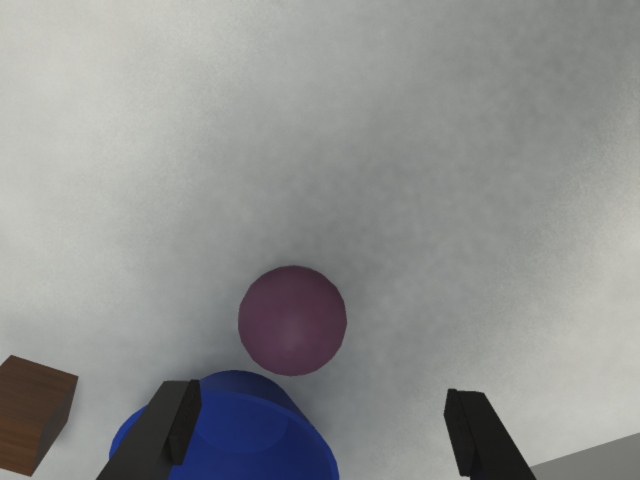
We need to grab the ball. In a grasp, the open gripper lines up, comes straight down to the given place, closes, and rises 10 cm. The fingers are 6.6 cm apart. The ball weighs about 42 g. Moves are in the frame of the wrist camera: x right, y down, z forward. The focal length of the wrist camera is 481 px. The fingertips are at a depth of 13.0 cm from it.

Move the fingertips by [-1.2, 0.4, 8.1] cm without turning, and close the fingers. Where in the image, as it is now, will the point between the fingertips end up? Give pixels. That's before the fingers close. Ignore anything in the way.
[294, 346]

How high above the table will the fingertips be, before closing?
4.5 cm

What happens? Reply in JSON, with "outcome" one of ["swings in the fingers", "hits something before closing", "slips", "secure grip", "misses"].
{"outcome": "slips"}

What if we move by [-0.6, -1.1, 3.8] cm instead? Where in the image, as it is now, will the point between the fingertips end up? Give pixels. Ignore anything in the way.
[303, 329]

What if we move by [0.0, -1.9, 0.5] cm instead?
[322, 322]

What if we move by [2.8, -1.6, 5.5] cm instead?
[394, 308]
